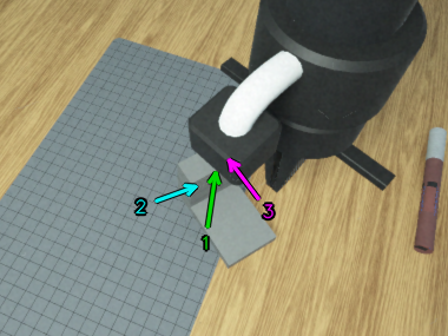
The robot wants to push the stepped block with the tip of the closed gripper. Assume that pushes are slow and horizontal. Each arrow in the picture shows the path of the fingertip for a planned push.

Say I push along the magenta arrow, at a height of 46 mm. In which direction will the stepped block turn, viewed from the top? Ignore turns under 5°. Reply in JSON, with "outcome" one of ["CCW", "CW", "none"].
{"outcome": "CCW"}
